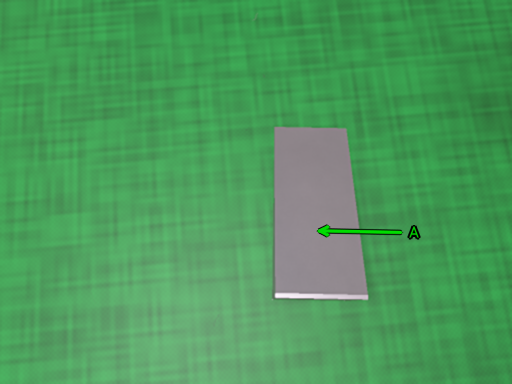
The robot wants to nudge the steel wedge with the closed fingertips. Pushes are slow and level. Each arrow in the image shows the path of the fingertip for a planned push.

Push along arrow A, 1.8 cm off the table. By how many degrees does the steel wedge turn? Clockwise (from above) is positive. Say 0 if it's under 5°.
0
